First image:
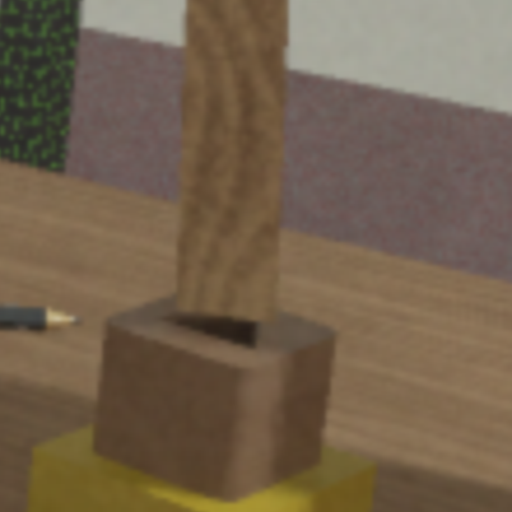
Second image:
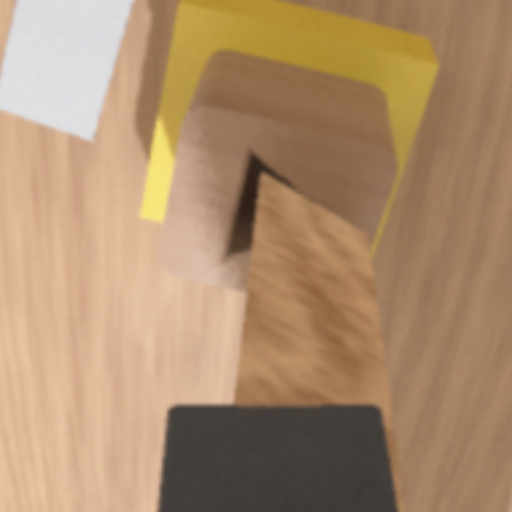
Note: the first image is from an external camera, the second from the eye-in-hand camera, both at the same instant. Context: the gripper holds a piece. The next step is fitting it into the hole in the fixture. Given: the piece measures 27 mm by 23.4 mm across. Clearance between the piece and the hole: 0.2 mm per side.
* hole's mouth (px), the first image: (222, 325)
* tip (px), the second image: (295, 230)
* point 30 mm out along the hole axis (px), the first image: (236, 214)
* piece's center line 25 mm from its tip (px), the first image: (240, 215)
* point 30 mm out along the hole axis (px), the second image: (263, 297)
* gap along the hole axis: 3.3 mm
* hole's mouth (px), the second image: (272, 216)

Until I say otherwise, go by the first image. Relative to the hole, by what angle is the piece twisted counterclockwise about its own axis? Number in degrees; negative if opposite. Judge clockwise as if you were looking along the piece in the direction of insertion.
12

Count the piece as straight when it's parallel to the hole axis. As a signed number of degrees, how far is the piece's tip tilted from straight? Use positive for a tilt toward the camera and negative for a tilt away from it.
+3°

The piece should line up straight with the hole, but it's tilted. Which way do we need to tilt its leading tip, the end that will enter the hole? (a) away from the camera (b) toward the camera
a
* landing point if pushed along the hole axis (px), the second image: (296, 222)
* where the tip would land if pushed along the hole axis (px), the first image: (235, 322)
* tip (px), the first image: (236, 309)
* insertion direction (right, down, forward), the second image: [0.09, -0.51, 0.85]

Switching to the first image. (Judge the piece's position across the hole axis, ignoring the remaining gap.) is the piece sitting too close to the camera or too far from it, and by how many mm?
too far from the camera, 4.4 mm

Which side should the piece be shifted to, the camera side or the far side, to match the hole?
The camera side, 4.4 mm.
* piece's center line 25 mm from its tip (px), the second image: (294, 289)

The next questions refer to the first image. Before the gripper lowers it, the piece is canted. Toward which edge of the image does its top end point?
Left

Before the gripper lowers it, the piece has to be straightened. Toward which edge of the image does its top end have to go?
Right

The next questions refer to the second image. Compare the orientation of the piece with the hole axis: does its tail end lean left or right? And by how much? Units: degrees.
1 deg right
